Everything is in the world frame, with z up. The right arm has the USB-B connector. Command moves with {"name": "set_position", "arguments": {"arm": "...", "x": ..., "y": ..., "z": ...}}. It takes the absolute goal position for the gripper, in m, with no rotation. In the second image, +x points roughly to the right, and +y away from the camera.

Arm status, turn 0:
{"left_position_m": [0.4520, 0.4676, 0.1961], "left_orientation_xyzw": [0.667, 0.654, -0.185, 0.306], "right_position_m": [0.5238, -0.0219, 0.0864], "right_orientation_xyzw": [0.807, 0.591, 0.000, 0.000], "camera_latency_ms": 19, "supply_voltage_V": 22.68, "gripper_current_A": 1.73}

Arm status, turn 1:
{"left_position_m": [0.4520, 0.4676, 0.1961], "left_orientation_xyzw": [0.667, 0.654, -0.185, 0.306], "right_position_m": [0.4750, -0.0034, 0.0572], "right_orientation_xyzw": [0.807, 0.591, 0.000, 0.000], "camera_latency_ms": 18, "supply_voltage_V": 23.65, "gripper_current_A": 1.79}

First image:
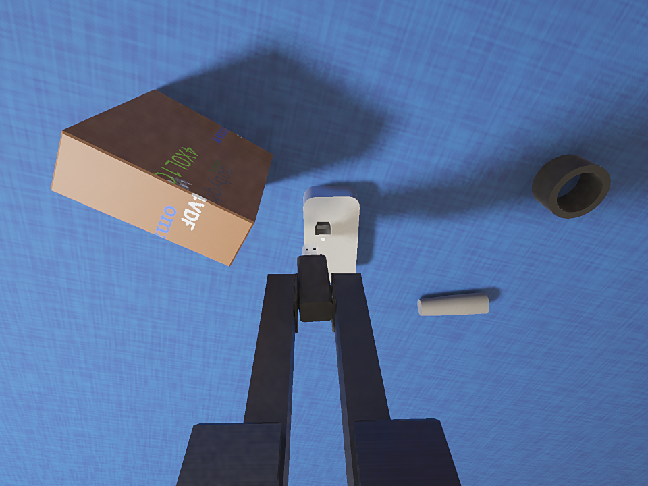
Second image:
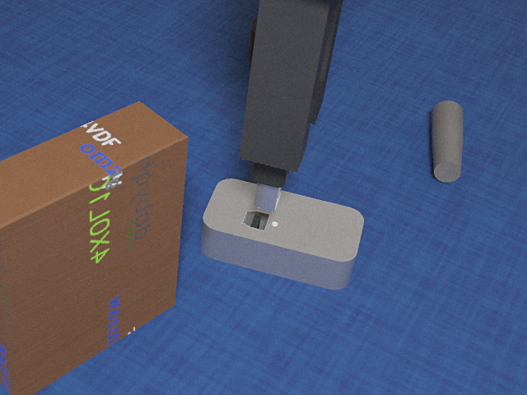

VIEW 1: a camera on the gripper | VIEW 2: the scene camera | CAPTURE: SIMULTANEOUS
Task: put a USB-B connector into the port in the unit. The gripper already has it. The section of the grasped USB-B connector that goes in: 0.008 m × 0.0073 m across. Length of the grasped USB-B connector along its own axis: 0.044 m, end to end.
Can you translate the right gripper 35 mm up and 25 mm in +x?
{"name": "set_position", "arguments": {"arm": "right", "x": 0.5000, "y": -0.0034, "z": 0.0922}}
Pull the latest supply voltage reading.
23.65 V
